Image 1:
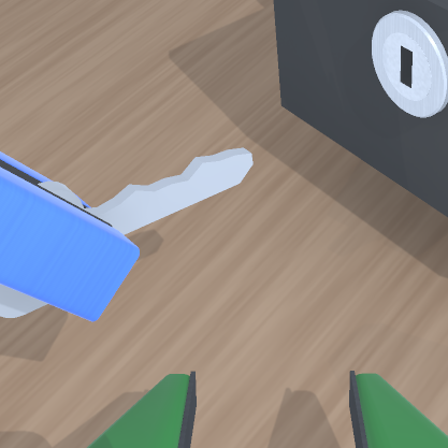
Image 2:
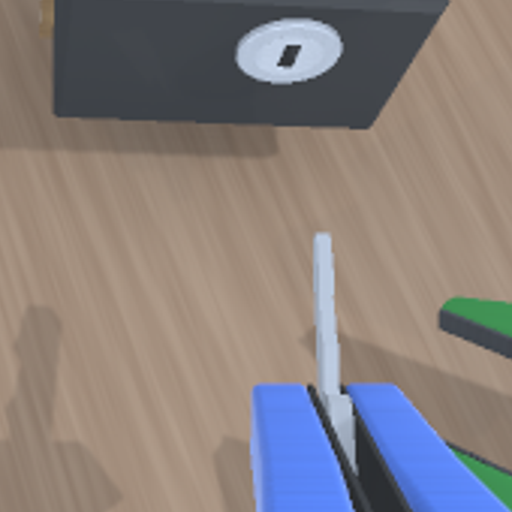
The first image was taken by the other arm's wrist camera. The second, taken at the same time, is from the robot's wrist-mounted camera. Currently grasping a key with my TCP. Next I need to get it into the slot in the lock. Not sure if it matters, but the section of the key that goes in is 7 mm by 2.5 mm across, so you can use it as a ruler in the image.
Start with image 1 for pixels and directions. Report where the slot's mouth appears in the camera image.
[406, 67]
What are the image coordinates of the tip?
[248, 155]
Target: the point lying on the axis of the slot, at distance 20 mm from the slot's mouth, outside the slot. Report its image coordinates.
[321, 110]
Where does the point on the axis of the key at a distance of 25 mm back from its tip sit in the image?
[116, 213]
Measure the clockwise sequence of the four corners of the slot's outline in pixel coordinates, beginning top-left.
[400, 45], [412, 51], [411, 88], [400, 81]
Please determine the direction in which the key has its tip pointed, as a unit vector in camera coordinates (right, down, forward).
[0.84, -0.42, 0.35]
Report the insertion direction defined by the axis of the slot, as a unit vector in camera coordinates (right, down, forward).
[0.80, -0.47, 0.38]
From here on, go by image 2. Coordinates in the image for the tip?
[321, 235]
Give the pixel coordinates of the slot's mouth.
[289, 56]
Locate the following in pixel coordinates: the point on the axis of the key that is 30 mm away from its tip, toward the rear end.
[330, 401]
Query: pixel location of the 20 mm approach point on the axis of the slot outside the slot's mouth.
[298, 147]
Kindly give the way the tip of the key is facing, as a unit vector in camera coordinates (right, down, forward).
[0.04, -0.88, 0.47]
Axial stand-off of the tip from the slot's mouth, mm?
37.8 mm
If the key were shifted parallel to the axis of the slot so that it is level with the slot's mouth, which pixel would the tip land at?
[302, 55]
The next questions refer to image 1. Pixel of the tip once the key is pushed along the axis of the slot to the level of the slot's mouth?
[416, 70]
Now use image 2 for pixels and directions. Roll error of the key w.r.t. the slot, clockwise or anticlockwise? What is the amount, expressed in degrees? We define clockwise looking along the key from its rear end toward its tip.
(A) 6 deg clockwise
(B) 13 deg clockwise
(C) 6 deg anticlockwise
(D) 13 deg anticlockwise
C
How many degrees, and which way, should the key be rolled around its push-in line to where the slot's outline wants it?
6° clockwise.
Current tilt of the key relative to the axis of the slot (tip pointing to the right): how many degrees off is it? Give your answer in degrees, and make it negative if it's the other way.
3
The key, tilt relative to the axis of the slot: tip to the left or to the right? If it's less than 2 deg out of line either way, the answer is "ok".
right
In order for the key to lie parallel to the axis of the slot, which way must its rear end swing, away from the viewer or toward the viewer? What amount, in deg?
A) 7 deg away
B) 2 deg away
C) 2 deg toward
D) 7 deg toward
B
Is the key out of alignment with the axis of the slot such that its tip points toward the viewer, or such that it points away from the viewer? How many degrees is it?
away, 2 deg
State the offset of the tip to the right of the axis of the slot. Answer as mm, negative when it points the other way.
2.6
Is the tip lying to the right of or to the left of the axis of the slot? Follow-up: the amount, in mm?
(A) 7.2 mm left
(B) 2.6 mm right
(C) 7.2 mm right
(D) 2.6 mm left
B
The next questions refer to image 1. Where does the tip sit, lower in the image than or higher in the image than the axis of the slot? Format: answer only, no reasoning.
lower
